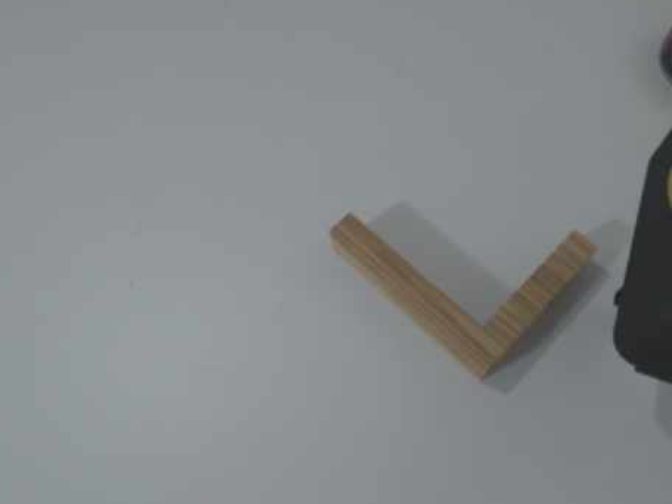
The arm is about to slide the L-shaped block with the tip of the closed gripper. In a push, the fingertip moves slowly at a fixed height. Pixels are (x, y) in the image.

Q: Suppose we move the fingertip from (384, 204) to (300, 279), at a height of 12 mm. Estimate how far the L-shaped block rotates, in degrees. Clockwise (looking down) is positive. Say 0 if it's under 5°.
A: -26
